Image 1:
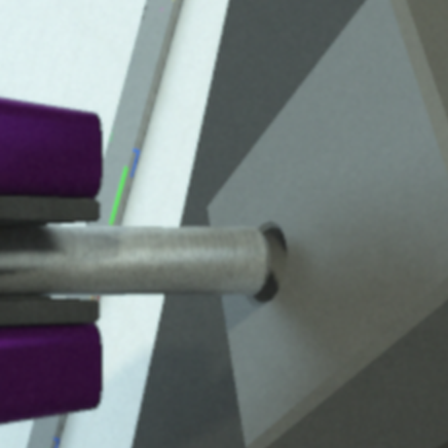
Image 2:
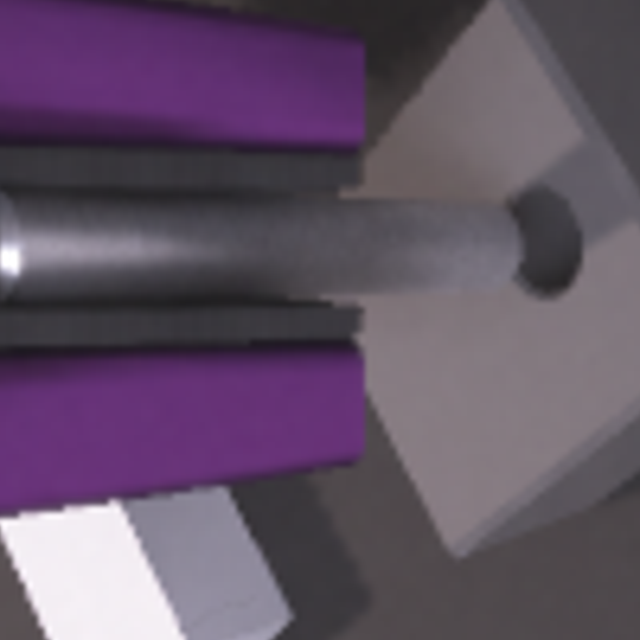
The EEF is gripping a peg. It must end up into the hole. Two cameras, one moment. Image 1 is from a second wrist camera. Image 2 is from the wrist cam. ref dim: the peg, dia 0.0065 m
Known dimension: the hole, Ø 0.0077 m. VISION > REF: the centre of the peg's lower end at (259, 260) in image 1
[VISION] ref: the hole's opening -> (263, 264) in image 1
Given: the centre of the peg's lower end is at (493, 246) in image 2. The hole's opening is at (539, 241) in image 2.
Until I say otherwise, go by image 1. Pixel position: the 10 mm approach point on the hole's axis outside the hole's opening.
(172, 248)
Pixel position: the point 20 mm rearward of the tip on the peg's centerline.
(57, 260)
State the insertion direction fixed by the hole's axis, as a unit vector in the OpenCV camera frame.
[0.94, 0.15, 0.30]
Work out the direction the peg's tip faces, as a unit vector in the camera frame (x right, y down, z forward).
[0.98, 0.00, 0.21]
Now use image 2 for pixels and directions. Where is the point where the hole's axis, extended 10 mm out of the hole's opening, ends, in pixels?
(437, 263)
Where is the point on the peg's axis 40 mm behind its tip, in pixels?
(18, 246)
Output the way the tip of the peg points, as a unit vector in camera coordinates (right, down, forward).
[0.74, 0.00, 0.67]
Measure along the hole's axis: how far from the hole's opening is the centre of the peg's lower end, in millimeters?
2.0 mm
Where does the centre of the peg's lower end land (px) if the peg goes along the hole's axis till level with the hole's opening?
(512, 242)
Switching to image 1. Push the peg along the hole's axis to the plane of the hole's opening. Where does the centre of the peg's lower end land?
(277, 263)
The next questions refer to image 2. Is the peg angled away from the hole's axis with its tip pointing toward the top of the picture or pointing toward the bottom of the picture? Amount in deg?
down, 8 degrees
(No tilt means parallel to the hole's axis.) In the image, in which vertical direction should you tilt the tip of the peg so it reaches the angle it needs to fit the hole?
Up
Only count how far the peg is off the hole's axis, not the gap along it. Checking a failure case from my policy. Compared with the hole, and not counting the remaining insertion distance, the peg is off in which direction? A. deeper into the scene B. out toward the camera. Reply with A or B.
A
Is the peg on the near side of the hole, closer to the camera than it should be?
No
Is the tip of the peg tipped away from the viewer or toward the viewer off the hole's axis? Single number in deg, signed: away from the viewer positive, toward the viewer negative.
+7
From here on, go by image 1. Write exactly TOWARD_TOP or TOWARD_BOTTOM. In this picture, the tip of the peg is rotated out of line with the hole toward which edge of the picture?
TOWARD_TOP
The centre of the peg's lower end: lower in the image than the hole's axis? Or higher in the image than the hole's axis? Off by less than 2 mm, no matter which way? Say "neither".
neither
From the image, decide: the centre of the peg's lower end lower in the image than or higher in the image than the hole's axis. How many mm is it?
higher, 0.3 mm
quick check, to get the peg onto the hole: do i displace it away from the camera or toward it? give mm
away from the camera, 2.7 mm
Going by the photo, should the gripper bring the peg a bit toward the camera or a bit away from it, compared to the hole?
A bit away from the camera, 2.7 mm.
